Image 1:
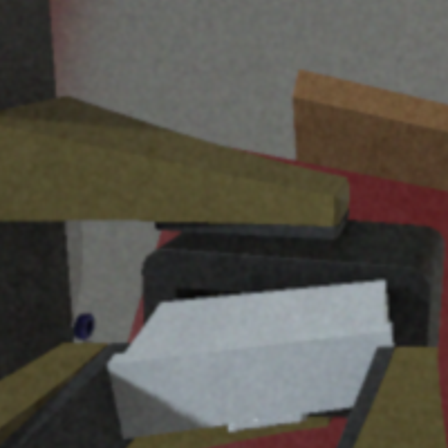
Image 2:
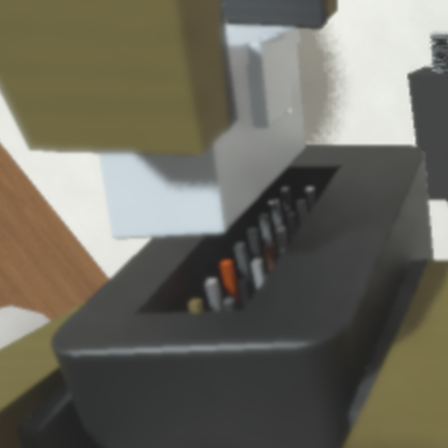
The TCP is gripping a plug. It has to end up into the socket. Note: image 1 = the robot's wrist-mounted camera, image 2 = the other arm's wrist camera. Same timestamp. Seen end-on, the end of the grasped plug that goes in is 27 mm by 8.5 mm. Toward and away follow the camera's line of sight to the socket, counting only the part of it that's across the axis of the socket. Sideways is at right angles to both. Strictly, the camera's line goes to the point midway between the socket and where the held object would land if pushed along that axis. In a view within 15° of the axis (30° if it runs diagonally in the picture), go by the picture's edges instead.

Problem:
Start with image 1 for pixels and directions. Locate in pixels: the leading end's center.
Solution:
[281, 320]
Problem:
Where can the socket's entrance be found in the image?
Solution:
[281, 324]
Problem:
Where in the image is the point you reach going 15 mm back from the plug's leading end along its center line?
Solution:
[262, 380]
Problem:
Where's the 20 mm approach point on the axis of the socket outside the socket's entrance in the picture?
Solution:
[221, 404]
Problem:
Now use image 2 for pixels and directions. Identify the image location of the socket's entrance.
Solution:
[257, 225]
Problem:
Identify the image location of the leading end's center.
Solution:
[229, 185]
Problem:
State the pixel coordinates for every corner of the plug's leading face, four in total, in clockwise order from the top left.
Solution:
[112, 241], [232, 151], [305, 149], [224, 234]
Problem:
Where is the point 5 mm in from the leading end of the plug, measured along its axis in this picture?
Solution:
[223, 140]
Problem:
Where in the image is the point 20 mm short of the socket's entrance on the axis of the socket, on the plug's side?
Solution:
[218, 46]
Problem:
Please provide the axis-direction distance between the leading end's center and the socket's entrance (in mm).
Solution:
4 mm
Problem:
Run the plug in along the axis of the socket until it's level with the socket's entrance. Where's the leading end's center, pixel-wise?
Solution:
[236, 219]
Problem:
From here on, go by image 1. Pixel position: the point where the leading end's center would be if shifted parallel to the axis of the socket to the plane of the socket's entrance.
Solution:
[291, 307]
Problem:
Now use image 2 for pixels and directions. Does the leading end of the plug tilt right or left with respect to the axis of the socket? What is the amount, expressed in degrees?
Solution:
Left, 5 deg
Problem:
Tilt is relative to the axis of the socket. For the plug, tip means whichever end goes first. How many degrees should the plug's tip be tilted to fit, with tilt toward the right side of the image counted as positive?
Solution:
5°
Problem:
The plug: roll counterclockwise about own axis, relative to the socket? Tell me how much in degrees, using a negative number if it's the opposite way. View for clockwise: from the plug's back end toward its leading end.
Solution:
7
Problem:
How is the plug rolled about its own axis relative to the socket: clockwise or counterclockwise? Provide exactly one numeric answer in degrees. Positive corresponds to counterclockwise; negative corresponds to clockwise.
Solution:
7
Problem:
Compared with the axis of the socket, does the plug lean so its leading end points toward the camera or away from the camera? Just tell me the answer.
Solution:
Toward
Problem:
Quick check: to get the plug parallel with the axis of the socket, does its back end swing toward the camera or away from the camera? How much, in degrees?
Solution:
Toward, 9 deg
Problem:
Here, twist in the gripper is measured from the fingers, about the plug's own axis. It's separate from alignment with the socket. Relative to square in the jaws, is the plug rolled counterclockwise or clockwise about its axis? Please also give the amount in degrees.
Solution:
Counterclockwise, 3 deg
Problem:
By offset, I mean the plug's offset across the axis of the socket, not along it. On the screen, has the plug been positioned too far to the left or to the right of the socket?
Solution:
It has been positioned too far to the left.
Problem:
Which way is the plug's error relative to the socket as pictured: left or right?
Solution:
Left
